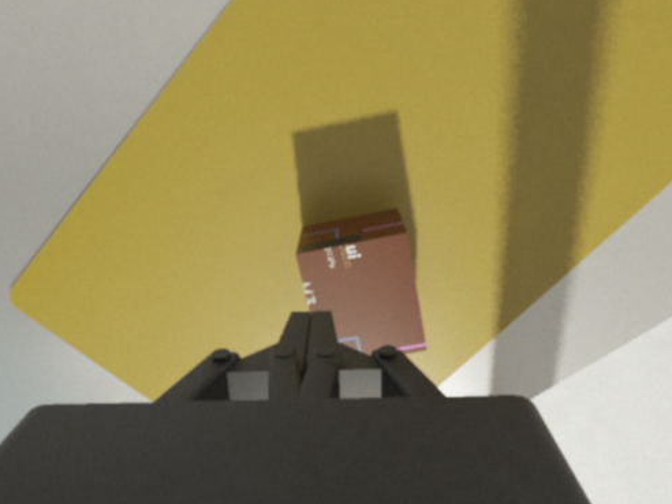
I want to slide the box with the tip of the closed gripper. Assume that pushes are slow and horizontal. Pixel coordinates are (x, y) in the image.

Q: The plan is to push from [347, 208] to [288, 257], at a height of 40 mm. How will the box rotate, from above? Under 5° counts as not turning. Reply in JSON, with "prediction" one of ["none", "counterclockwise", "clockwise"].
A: {"prediction": "counterclockwise"}
